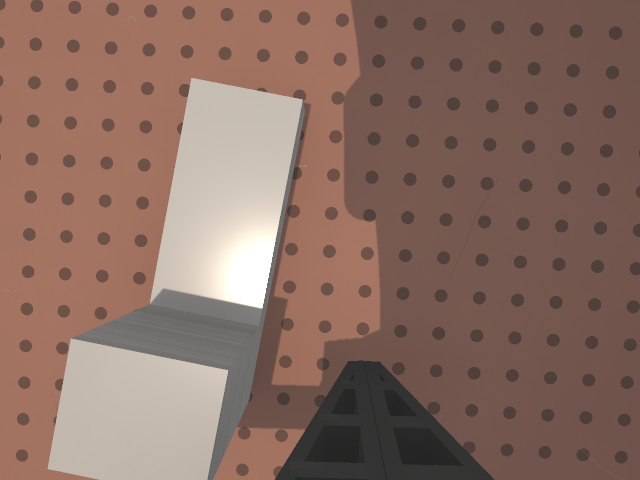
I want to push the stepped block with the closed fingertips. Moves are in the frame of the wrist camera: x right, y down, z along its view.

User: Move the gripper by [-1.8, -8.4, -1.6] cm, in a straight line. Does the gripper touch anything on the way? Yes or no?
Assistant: No

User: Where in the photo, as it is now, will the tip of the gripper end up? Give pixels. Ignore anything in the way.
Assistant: [298, 87]

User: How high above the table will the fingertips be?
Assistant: 2.9 cm
